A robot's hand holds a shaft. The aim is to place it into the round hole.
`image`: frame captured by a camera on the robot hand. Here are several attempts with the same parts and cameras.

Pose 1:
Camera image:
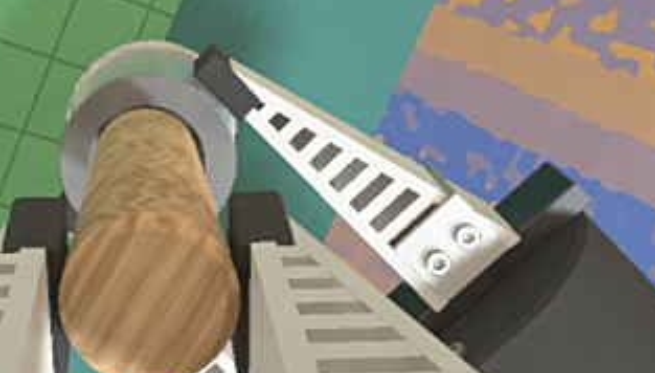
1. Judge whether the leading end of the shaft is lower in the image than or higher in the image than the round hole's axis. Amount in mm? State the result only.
Higher, 2.6 mm
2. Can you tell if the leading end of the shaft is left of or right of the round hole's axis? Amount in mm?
0.0 mm
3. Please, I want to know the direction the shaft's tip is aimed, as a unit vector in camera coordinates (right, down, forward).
[-0.01, -0.17, 0.99]

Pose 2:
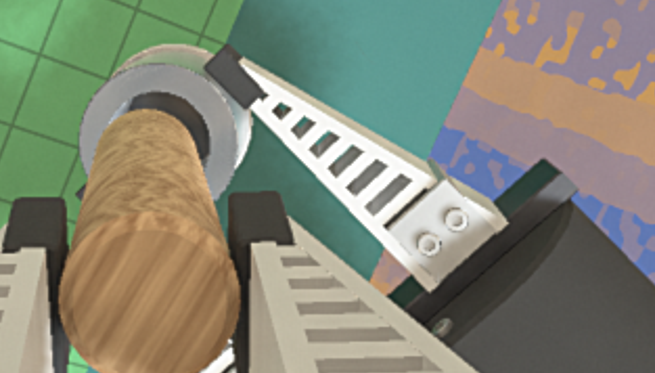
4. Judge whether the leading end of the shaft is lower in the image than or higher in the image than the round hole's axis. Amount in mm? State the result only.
Higher, 2.2 mm
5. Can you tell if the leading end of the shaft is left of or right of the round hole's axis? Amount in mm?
Right, 1.4 mm
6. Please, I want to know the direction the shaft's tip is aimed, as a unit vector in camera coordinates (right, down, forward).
[-0.01, -0.17, 0.99]

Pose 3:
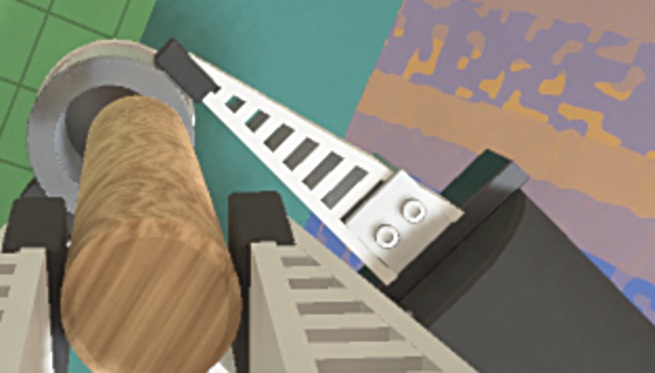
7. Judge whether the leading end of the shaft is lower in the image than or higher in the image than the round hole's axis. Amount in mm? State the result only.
Higher, 2.0 mm
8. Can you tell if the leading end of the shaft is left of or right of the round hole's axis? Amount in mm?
Right, 5.9 mm
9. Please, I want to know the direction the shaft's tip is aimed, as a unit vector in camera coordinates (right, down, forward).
[-0.02, -0.20, 0.98]

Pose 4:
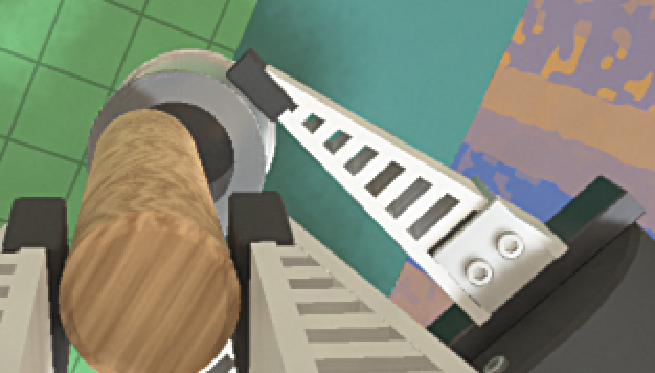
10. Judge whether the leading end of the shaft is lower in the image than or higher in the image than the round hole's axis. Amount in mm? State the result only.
Higher, 1.0 mm
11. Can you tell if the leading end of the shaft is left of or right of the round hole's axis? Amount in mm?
Left, 5.3 mm
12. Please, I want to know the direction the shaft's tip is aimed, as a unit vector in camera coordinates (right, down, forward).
[-0.01, -0.17, 0.99]

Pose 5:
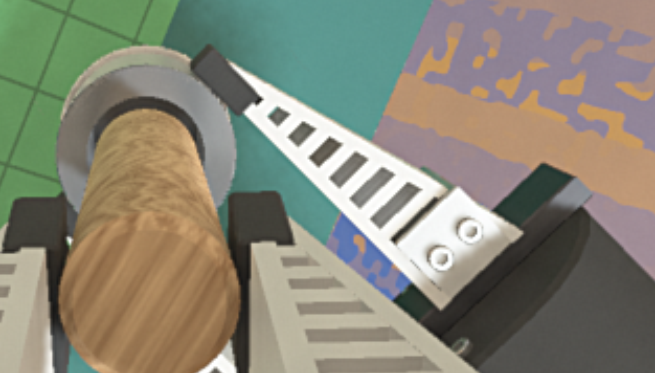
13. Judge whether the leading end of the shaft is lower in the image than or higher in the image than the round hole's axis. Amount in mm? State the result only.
0.0 mm
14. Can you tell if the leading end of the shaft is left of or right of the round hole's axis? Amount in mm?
0.0 mm
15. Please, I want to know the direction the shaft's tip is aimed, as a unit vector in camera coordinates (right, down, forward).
[-0.01, -0.17, 0.99]

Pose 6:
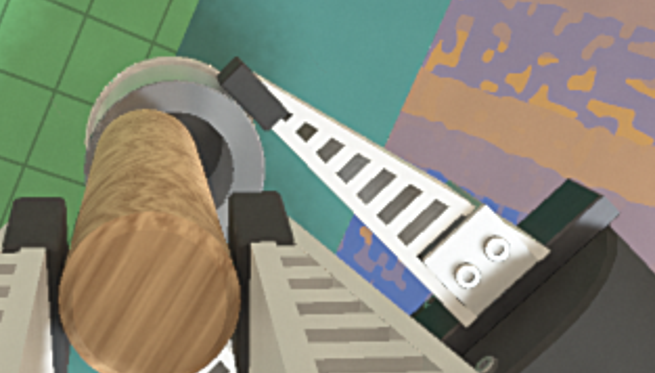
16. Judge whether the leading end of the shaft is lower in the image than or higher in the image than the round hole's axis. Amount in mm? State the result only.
Higher, 3.1 mm
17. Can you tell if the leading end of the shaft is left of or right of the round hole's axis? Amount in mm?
Left, 5.7 mm
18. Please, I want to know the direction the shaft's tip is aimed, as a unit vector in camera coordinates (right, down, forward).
[-0.01, -0.17, 0.99]

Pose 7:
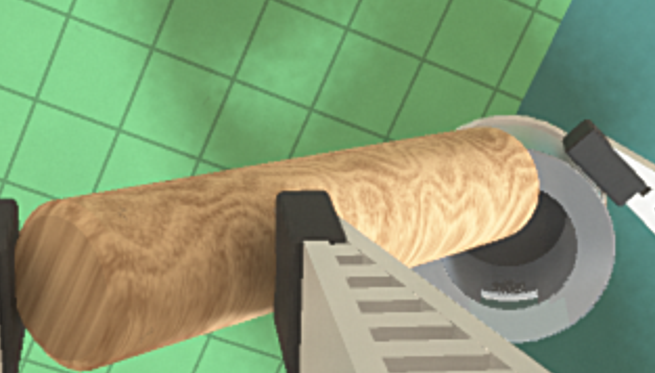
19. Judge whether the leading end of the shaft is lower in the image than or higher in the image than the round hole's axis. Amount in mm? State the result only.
Higher, 12.4 mm
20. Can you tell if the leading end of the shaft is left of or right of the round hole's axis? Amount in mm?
Left, 3.8 mm
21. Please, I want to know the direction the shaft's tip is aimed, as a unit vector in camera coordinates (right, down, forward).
[0.71, -0.11, 0.70]

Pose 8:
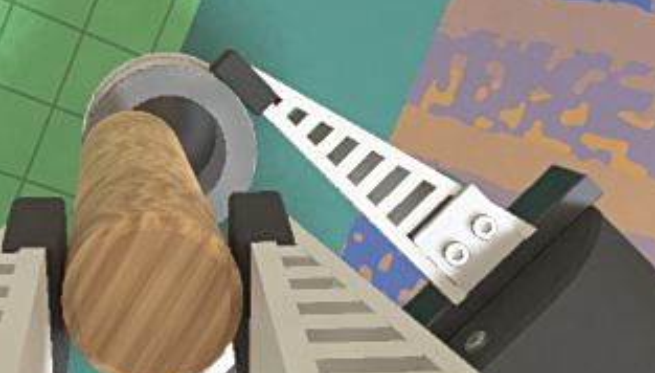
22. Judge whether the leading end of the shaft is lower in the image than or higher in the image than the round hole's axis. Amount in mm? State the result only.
Lower, 0.1 mm
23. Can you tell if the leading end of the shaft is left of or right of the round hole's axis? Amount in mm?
Left, 7.6 mm
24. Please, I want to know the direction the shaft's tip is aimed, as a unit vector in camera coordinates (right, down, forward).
[-0.04, -0.17, 0.99]
